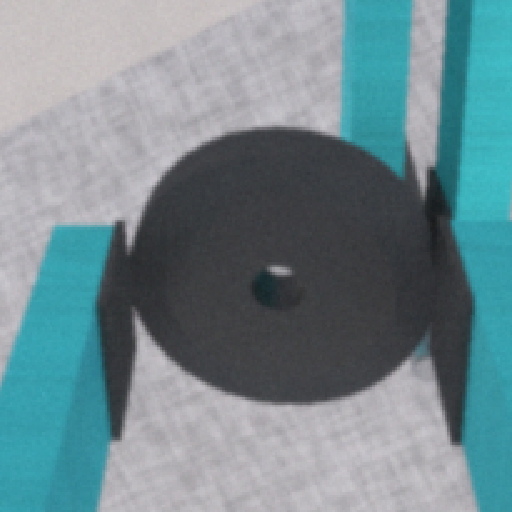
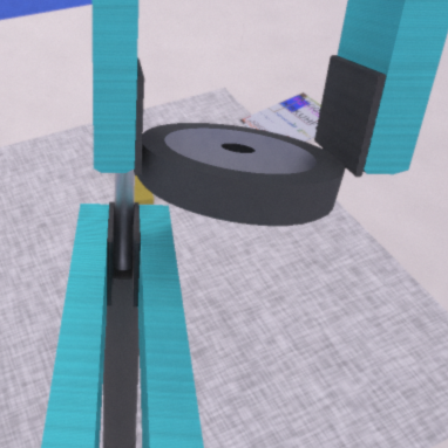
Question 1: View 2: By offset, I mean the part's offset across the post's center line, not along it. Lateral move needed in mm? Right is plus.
-27.2 mm

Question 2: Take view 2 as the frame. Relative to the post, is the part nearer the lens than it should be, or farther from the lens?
Nearer

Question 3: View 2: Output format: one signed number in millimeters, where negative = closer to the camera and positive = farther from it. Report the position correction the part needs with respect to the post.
23.1

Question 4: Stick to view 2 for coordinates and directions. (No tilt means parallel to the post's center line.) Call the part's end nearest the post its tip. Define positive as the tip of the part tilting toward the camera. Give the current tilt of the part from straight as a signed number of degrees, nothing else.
3

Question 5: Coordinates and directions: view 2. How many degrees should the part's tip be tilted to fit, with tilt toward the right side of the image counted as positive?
5°

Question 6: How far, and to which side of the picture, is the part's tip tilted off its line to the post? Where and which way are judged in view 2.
5° to the left

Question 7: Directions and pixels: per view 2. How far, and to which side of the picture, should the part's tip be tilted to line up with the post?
5° to the right
